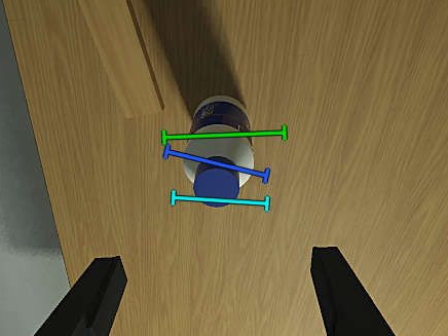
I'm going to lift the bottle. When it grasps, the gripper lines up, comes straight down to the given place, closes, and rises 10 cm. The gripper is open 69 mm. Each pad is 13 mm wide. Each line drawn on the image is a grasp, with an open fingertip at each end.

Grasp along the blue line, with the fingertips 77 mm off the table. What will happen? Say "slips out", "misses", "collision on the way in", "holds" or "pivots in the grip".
holds
